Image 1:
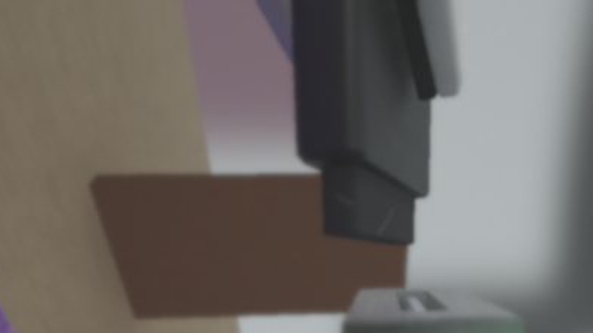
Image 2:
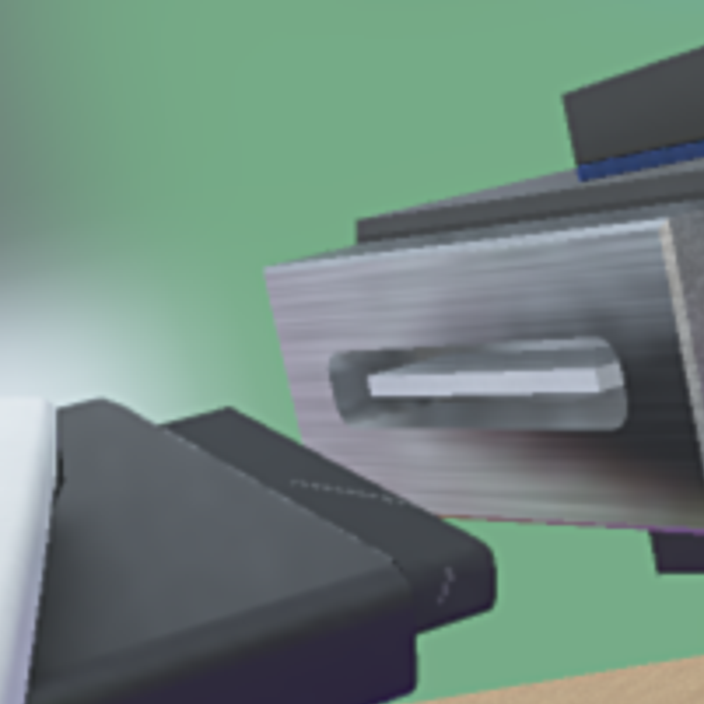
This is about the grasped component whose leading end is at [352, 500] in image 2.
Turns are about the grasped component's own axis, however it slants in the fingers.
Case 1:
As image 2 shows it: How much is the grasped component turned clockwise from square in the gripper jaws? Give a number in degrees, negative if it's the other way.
-3
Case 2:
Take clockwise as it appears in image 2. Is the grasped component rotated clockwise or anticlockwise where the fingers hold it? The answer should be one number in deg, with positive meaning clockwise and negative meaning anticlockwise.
-3
